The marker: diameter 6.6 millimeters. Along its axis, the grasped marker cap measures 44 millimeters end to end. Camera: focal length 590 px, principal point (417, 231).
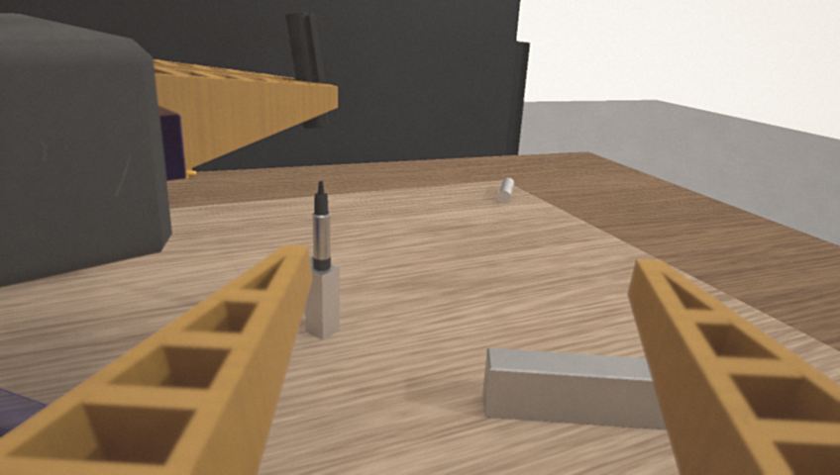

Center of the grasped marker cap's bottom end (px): (315, 126)
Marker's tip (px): (320, 181)
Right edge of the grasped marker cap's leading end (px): (328, 124)
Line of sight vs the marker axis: 74°
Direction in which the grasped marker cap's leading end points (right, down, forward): [0.10, 0.94, 0.32]
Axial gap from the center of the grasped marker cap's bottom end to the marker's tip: 24.6 mm
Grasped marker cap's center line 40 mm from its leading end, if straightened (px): (314, 25)
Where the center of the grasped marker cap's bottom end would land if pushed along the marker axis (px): (316, 182)

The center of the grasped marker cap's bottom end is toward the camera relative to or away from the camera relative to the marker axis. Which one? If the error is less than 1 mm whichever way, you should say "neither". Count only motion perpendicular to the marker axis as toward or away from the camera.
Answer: Toward

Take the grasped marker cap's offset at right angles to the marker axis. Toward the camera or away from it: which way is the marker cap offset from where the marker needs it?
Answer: Toward
